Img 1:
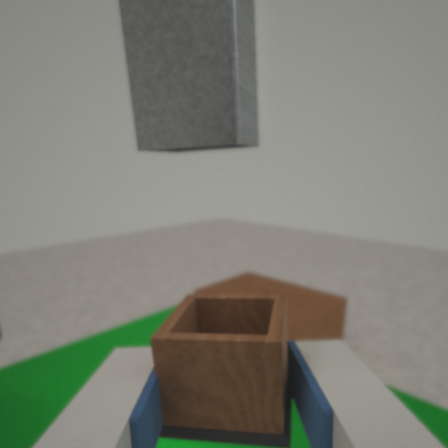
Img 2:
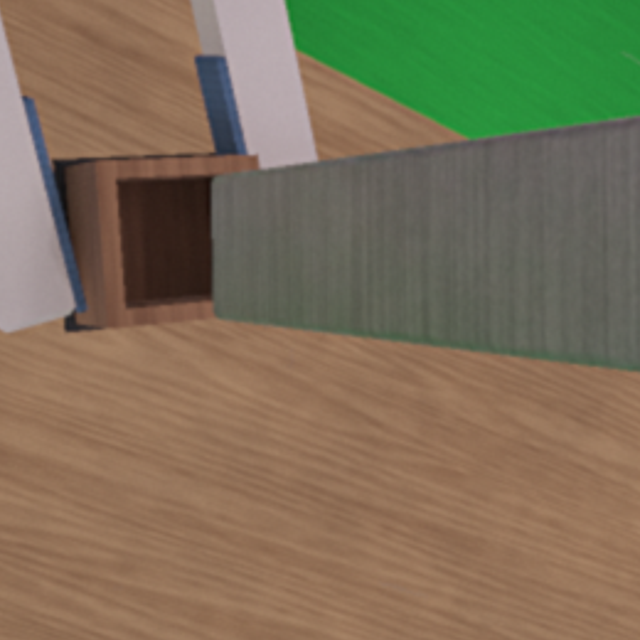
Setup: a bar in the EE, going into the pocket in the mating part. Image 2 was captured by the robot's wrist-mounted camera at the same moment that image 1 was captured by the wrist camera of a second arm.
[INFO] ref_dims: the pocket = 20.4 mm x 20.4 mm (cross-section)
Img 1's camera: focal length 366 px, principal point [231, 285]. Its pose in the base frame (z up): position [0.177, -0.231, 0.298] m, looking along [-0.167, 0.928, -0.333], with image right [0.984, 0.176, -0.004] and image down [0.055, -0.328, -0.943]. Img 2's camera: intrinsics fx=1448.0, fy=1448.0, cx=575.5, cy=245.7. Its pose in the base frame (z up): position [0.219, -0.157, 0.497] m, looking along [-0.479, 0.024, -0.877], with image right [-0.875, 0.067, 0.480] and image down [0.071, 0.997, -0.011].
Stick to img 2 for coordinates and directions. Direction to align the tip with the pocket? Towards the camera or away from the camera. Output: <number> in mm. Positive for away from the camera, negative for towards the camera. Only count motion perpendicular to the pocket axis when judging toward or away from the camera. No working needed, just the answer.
-3
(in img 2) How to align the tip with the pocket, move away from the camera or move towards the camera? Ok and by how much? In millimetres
towards, 3 mm
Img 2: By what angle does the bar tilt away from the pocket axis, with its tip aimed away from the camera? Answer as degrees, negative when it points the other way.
0.0
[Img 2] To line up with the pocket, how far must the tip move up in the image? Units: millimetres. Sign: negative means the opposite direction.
1
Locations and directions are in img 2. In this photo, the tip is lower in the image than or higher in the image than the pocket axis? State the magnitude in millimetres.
lower, 1 mm
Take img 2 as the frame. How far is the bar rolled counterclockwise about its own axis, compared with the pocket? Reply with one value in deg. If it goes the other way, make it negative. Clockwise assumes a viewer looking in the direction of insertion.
-3.4
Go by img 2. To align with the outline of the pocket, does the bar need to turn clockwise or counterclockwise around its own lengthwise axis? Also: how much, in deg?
counterclockwise, 3.4°
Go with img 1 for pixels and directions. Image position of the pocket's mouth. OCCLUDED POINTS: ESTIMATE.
[226, 314]
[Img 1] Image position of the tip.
[203, 148]
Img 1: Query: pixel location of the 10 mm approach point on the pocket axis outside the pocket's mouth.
[223, 271]
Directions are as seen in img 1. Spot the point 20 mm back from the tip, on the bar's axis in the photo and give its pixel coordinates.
[194, 33]
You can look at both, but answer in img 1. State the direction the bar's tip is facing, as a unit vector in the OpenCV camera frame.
[0.06, 0.95, 0.31]
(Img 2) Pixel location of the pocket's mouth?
[185, 239]
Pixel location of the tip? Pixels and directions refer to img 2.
[282, 246]
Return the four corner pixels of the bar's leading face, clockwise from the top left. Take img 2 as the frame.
[211, 174], [348, 176], [349, 315], [213, 320]
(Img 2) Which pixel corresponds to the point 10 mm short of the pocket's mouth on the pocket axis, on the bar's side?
[204, 238]
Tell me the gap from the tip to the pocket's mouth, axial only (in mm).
36 mm
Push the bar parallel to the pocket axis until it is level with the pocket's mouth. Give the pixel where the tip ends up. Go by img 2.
[203, 247]
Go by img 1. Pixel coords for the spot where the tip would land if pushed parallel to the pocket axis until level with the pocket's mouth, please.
[215, 311]
